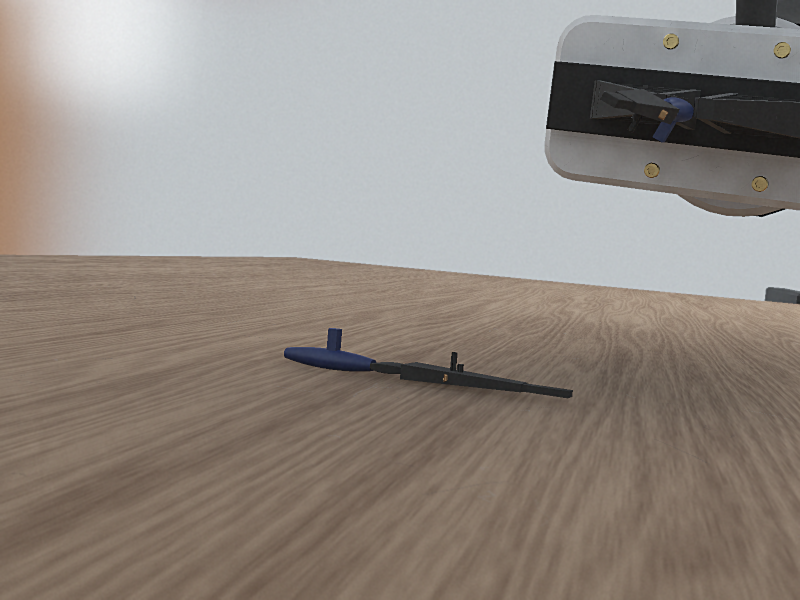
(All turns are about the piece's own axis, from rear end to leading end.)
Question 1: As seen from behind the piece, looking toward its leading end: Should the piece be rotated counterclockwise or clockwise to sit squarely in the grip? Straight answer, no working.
clockwise
